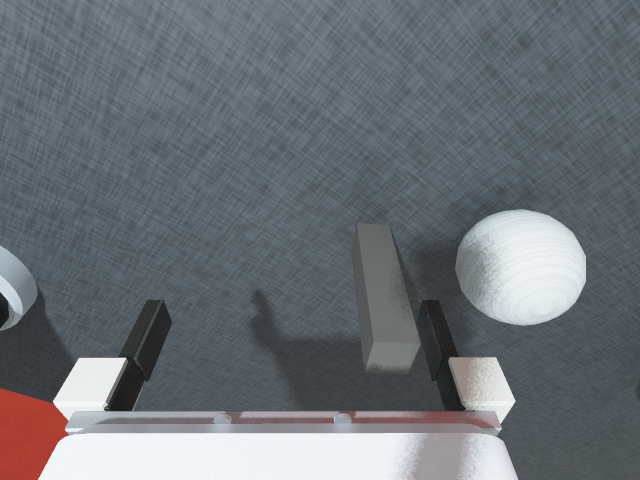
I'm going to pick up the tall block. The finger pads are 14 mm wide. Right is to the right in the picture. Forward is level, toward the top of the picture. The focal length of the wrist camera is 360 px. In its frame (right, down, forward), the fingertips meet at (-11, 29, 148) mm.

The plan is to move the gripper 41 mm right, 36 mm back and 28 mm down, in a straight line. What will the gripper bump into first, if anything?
Nothing

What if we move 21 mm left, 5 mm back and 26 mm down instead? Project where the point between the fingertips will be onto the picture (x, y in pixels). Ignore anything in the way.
(253, 276)

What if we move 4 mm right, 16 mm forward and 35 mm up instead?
(296, 365)

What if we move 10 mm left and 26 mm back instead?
(274, 349)
